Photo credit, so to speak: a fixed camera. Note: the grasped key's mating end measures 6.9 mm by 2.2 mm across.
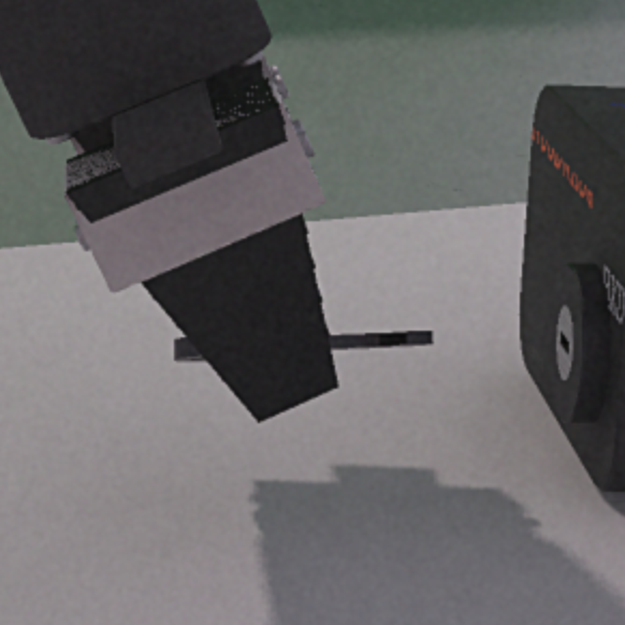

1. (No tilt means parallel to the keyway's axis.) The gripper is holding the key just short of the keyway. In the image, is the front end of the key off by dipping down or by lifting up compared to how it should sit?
up

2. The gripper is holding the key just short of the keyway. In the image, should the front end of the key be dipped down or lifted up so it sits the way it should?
down

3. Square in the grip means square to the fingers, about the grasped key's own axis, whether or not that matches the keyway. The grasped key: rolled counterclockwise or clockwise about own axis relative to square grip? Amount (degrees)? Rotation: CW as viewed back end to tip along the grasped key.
Counterclockwise, 21°

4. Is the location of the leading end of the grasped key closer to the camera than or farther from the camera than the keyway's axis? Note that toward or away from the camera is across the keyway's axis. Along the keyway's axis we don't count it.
Closer

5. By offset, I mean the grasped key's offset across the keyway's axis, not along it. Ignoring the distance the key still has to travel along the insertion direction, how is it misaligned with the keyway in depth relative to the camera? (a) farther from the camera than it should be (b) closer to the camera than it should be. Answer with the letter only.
b

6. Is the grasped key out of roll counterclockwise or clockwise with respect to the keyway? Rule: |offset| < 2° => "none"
Counterclockwise

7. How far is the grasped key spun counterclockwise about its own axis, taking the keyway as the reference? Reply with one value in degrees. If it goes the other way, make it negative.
21

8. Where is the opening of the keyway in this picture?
(564, 342)

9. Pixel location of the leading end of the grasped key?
(432, 337)

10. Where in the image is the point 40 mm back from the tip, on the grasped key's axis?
(182, 349)

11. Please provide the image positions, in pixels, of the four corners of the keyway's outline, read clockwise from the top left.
(561, 330), (569, 342), (568, 356), (560, 343)

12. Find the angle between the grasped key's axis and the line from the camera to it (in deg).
83°

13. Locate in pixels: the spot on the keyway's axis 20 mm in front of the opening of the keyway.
(449, 344)

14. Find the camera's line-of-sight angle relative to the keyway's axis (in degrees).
77°

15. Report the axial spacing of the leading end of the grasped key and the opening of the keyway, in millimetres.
24.1 mm

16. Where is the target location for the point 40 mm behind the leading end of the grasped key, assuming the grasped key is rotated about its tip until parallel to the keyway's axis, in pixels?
(182, 340)

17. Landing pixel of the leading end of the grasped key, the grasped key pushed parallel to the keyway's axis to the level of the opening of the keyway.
(574, 336)
